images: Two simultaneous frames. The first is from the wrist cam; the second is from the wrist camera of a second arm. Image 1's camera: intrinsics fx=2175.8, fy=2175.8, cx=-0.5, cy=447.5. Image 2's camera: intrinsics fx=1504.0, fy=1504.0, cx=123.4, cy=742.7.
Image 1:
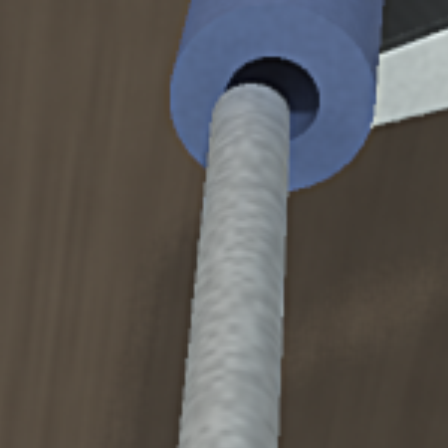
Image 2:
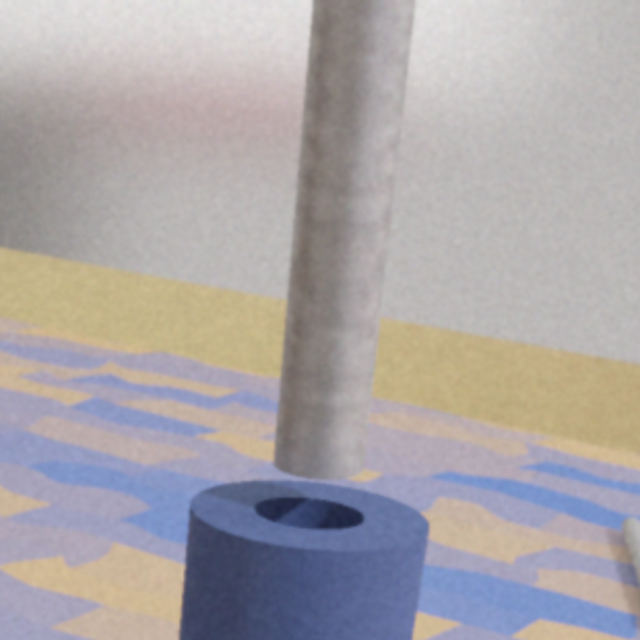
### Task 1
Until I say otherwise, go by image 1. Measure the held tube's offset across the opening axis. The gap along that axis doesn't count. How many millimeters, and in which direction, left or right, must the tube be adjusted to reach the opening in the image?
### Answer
1 mm, right

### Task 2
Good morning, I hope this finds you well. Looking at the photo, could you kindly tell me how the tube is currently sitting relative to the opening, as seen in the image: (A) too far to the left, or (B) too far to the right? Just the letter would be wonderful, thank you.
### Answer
A

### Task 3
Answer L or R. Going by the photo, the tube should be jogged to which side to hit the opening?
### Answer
R

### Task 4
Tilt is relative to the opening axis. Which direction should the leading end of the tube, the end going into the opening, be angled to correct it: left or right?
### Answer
right

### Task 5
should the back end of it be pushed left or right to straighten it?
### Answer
left

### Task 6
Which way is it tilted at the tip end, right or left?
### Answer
left
